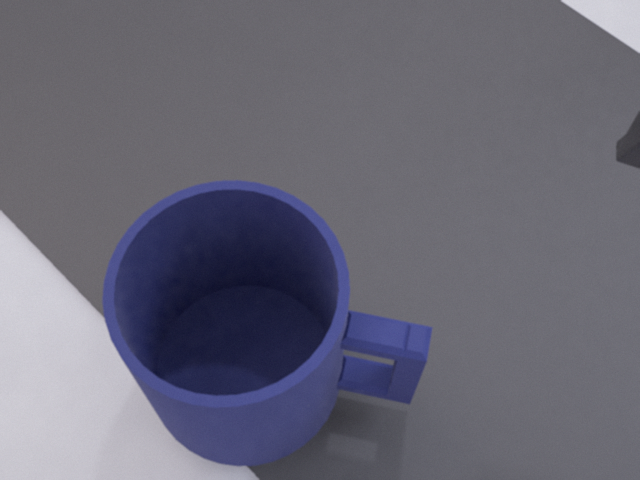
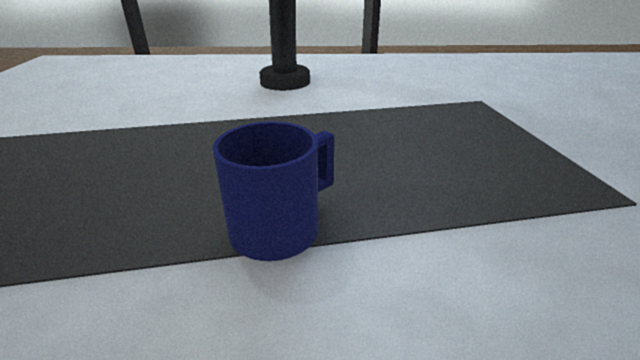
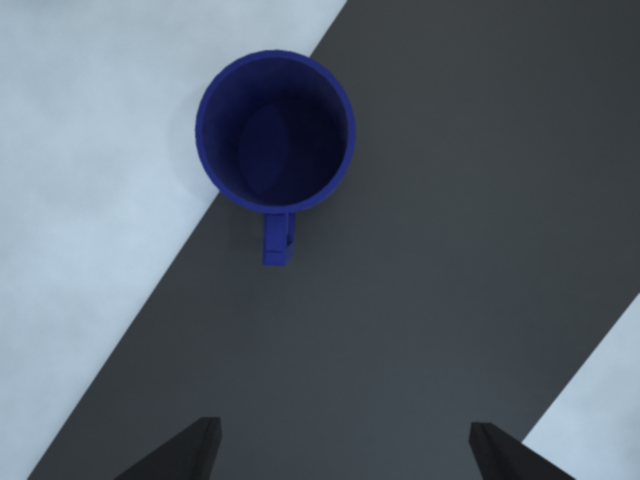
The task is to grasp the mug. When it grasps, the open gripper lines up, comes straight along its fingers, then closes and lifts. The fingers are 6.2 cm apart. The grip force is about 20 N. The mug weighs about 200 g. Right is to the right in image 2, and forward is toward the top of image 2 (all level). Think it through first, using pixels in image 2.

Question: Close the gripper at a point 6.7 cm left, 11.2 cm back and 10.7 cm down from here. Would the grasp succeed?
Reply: Open fingertips: (201, 149) and (251, 181)
Their height above the table: 8.1 cm
Way in: clear.
The fingers overlap it by 0.4 cm from their tips.
They meet a corner or a slope.
That's too steep for friction to hold.
Answer: No.
